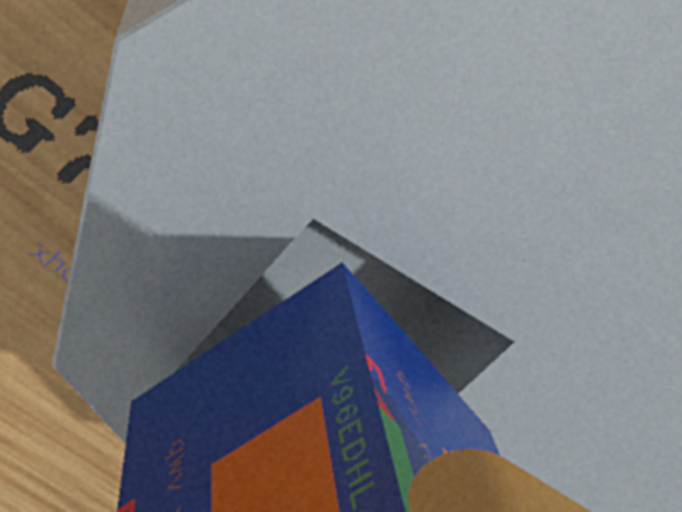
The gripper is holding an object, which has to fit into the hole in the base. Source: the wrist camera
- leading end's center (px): (312,415)
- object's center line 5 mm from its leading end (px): (319,460)

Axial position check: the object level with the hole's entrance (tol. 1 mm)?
no
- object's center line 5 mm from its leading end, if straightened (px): (318,463)
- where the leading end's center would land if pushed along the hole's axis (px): (307,377)

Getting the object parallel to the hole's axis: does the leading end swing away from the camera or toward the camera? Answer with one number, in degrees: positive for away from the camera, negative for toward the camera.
-3

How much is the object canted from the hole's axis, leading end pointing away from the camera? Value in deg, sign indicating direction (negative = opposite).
3

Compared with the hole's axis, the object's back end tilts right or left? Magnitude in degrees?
right, 1 deg

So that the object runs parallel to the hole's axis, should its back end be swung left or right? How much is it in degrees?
left, 1 deg

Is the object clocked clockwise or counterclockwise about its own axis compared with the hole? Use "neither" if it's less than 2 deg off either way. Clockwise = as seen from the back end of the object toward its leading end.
clockwise

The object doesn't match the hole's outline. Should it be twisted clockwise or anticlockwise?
anticlockwise

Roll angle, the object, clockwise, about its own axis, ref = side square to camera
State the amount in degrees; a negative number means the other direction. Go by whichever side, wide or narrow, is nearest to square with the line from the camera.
-30

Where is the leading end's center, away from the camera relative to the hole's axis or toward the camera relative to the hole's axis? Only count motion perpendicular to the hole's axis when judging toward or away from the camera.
away

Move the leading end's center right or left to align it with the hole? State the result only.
right

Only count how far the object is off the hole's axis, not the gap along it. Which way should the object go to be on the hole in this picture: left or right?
right
